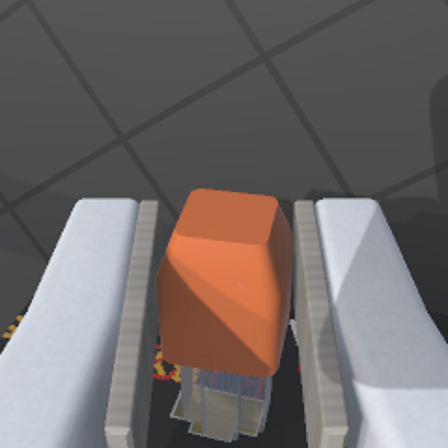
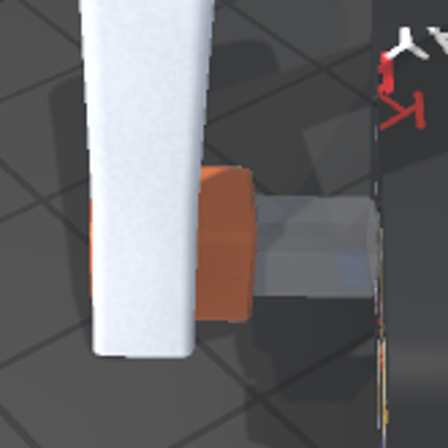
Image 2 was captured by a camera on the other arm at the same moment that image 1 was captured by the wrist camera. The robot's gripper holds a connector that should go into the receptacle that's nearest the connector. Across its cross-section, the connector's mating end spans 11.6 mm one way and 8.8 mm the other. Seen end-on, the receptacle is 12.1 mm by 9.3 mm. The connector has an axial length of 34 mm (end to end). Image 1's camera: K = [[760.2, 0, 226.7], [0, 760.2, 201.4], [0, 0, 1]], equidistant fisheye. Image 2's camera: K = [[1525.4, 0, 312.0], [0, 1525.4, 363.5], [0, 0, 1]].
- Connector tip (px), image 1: (227, 410)
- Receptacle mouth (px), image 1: (219, 409)
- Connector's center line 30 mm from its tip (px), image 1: (227, 245)
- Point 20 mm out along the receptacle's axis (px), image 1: (233, 300)
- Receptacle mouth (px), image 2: (380, 259)
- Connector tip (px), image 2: (372, 247)
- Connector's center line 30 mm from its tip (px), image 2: (128, 241)
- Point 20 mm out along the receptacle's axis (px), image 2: (218, 261)
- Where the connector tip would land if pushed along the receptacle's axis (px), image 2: (379, 247)
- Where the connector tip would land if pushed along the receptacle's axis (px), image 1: (226, 414)
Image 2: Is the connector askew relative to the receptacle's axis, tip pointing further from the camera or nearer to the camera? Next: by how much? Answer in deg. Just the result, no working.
Further, 7 degrees
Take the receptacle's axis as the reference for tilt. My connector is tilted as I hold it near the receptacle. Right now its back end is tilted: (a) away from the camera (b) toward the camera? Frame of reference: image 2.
b
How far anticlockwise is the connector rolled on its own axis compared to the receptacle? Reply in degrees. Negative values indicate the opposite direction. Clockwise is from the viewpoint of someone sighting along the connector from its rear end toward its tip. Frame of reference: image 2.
+2
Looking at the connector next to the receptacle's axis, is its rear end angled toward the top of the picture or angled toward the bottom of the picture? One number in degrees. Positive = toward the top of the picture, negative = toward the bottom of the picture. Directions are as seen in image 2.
+2
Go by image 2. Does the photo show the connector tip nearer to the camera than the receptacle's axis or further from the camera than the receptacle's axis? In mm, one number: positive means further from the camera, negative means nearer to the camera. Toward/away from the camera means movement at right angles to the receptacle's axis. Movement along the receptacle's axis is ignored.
+0.5
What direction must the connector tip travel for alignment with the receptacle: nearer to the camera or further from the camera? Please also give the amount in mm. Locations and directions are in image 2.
Nearer, 0.5 mm
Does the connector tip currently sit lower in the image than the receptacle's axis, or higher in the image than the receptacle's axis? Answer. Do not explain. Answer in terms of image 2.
Higher
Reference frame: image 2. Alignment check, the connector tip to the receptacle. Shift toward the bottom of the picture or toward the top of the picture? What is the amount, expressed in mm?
Down, 1.5 mm
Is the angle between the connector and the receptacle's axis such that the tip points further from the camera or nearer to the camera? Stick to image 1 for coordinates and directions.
Further
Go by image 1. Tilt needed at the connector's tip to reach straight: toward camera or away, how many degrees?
Toward, 6°
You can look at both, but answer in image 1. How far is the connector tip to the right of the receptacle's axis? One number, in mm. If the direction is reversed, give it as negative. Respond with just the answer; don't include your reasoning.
+1.2
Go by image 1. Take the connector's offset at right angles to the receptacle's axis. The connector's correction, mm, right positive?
-1.2 mm
